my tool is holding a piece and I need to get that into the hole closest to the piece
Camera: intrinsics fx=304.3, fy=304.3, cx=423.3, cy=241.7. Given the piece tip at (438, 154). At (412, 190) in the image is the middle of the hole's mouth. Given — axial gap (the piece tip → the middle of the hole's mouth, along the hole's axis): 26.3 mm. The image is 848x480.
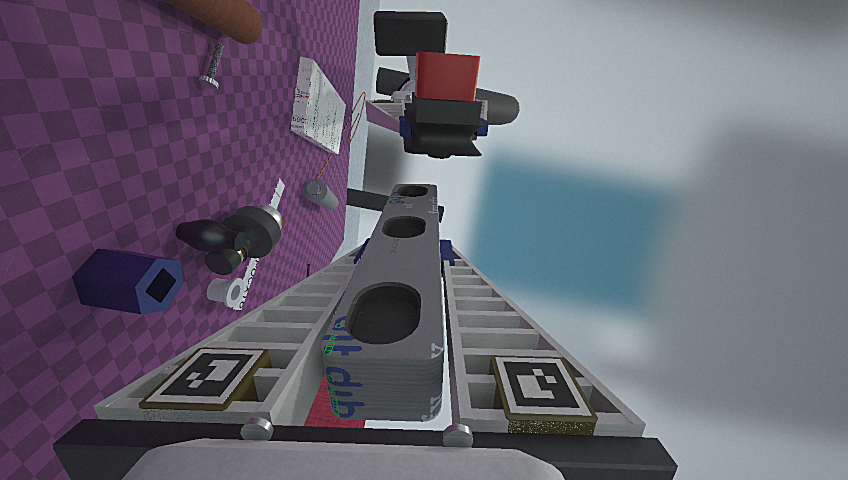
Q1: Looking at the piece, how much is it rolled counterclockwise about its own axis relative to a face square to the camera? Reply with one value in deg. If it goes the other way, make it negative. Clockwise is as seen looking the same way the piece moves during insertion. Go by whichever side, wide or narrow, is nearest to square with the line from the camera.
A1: 8
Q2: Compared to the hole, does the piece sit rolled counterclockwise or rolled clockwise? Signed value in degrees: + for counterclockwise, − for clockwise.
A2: 6
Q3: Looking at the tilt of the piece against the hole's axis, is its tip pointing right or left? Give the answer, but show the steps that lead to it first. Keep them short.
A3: Tip at (438, 154)
50 mm back along its center line: (445, 64)
If it were straight, that would be at (440, 64)
The difference has a component of 4.4 px right
At about 1.76 px/mm, that's 4.4 / 1.76 = 2.5 mm
Its back end leans asin(2.5 / 50) = 3° that way, so its tip points left
Answer: left
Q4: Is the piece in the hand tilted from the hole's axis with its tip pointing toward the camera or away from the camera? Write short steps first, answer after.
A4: If it were straight, the piece would be seen about 82° from end-on
It's seen about 77° from end-on
Its back end leans 82 - 77 = 5° toward the camera, so its tip points away from the camera
Answer: away
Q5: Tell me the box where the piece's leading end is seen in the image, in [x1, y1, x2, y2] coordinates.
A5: [426, 150, 450, 158]
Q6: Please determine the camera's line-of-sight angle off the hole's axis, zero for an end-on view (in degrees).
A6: 75 degrees
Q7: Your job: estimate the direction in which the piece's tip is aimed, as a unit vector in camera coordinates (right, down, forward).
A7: [-0.06, 0.87, 0.49]
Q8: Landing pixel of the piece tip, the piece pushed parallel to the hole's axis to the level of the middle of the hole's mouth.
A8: (437, 194)
